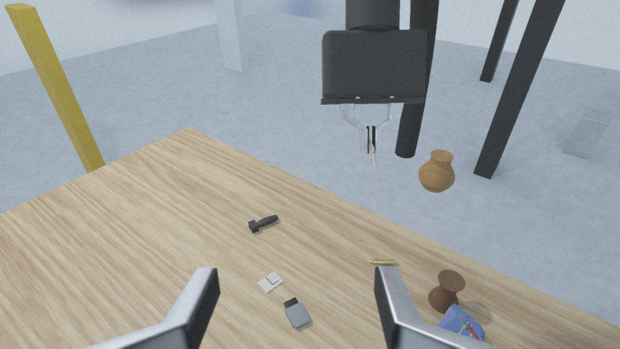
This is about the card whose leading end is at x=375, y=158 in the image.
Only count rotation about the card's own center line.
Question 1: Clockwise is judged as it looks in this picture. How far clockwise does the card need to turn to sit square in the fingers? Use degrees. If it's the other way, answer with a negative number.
14

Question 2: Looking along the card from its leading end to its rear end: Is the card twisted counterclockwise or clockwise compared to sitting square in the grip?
counterclockwise

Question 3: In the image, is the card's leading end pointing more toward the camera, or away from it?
toward
